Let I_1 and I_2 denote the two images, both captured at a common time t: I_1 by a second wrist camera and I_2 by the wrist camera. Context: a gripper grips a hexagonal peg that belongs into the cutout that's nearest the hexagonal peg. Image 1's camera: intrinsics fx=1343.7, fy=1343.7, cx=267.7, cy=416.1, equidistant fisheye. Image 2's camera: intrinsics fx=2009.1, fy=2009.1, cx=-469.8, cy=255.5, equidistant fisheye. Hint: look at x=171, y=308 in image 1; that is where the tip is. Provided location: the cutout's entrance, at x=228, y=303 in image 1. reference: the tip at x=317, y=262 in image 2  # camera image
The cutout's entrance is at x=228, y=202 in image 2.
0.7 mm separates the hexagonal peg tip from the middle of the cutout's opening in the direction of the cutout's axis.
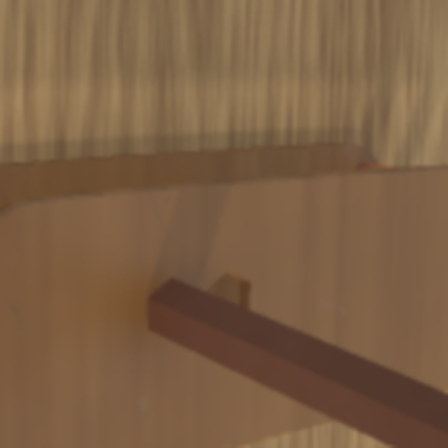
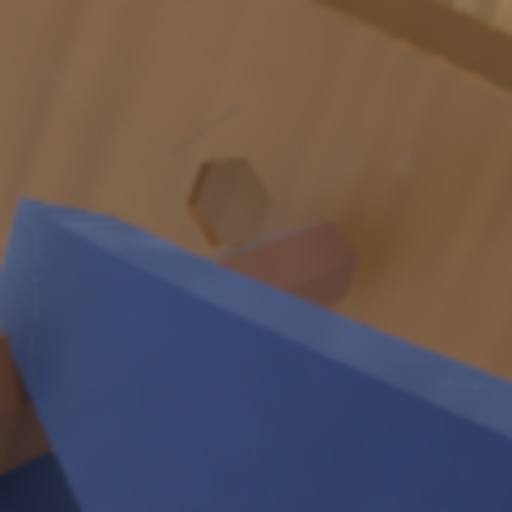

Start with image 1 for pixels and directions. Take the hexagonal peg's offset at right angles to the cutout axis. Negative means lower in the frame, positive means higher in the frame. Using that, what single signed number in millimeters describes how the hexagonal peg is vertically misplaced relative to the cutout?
-2.1 mm

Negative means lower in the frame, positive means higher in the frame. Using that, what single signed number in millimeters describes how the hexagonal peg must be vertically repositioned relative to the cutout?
+2.1 mm

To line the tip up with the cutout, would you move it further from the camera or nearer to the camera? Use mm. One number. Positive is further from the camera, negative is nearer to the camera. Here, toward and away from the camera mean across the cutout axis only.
+9.4

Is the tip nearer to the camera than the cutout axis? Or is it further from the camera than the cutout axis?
nearer

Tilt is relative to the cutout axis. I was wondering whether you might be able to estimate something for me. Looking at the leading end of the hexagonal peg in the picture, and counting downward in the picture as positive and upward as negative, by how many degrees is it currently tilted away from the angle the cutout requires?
-6°

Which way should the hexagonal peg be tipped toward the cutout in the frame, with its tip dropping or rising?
dropping

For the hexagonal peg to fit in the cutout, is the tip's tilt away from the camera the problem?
Yes

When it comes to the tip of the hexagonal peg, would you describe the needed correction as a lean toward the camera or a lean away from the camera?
Toward

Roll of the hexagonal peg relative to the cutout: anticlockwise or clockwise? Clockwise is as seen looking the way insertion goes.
anticlockwise

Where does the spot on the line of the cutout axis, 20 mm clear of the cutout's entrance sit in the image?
x=361, y=333

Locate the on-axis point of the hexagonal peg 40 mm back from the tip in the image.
x=421, y=421

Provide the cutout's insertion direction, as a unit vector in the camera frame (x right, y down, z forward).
[-0.72, -0.22, 0.66]

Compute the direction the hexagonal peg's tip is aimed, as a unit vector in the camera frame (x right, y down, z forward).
[-0.60, -0.31, 0.74]

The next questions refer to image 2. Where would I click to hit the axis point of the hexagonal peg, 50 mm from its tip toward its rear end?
x=98, y=356

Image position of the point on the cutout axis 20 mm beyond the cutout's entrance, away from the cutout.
x=107, y=223

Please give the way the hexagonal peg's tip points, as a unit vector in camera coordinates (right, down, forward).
[0.60, -0.10, 0.79]

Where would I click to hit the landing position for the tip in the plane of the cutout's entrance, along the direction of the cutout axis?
x=321, y=261

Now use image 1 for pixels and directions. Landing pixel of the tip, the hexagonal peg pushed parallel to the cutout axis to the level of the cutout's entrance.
x=167, y=307
